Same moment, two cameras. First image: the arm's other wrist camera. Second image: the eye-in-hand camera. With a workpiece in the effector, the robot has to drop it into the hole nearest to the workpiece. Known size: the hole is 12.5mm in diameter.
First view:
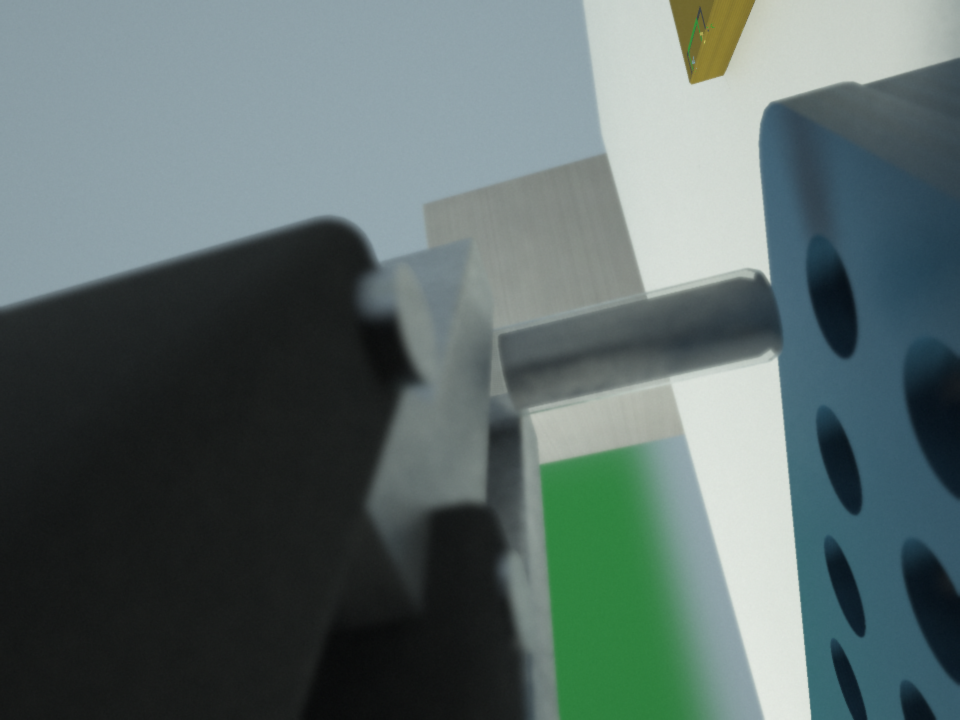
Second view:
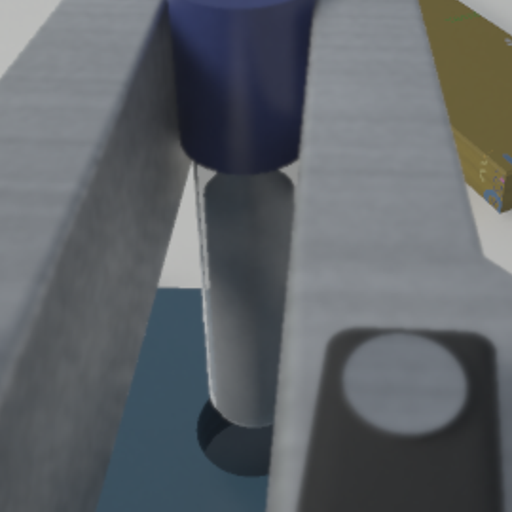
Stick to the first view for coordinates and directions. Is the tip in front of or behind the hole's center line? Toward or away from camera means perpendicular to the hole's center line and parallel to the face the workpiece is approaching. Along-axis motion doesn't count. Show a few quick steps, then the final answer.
The first view: tip at (767, 312), hole at (830, 297)
The second view: tip at (256, 392), hole at (255, 424)
Let g be the gap along the axis, d the offset away from the first view's camera, and s the offset downward in the first view
s ≈ 0.1 mm
In the first view it looks 5.6 mm out along the axis: 0.95 g + 0.3 d = 5.6
In the second view it looks 3.1 mm out along the axis: 0.61 g + 0.73 d - 0.3 s = 3.1
Solving: g = 6.2 mm, d = -0.9 mm
So: in front
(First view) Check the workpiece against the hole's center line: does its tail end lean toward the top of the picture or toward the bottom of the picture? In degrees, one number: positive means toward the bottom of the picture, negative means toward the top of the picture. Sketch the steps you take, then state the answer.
Tip at (767, 312)
20 mm back along its center line: (567, 358)
If it were straight, that would be at (567, 359)
The difference has a component of 0.3 px toward the top of the picture
At about 9.73 px/mm, that's 0.3 / 9.73 = 0.0 mm
Its tail end leans asin(0.0 / 20) = 0° that way
So: 0
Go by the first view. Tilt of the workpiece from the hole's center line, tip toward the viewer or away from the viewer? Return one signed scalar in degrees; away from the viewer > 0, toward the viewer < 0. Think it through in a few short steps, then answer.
If it were straight, the workpiece would be seen about 77° from end-on
It's seen about 77° from end-on
Its tail end leans 77 - 77 = 0°
So: 0
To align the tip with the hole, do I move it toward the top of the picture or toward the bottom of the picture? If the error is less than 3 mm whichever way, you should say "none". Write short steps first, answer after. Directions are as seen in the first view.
Tip at (767, 312), hole at (830, 297)
Gap along the axis ≈ 6.2 mm
Pushed straight in, it lands at (833, 297)
Its miss has a component of 1.0 px toward the bottom of the picture
Scale that way ≈ 10.31 px/mm
Offset = 1.0 / 10.31 = 0.1 mm
So: none
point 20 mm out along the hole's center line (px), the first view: (626, 344)
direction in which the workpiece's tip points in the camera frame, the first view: [0.96, -0.23, -0.17]
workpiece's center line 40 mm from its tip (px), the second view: (244, 56)
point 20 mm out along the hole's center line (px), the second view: (249, 287)
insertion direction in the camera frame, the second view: [-0.01, 0.87, 0.50]
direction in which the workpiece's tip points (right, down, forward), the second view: [-0.01, 0.87, 0.50]
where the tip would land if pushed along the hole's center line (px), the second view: (257, 431)
